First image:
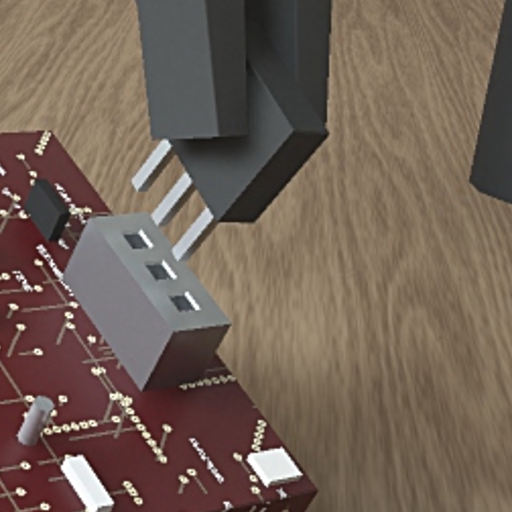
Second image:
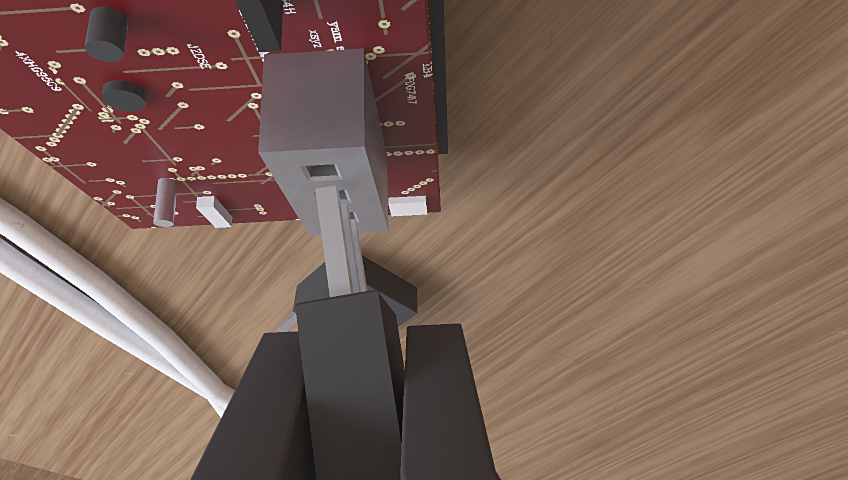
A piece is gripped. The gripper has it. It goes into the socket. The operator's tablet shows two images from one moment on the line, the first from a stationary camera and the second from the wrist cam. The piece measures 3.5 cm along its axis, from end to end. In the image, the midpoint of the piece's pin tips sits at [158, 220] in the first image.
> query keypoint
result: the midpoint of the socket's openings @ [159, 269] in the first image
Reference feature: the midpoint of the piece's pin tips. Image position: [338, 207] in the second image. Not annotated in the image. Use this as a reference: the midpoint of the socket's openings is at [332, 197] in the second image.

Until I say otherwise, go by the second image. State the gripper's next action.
Swing the piece's tail end 8.3° to the left and 6.5° nearer to the camera, pivoting on its tip. Move the piece 0.8 mm to the left and 7.4 mm further from the camera. Then slide it straight in.

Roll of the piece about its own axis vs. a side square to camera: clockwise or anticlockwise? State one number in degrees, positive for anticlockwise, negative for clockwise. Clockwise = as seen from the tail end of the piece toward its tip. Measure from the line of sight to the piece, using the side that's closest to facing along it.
7.2
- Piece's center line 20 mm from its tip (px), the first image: [223, 140]
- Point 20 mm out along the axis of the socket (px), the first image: [205, 179]
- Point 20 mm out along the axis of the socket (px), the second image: [331, 335]
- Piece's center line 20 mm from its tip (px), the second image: [360, 361]
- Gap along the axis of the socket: 4.7 mm
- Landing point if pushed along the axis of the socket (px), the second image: [338, 175]
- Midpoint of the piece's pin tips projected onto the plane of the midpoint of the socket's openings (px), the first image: [148, 241]
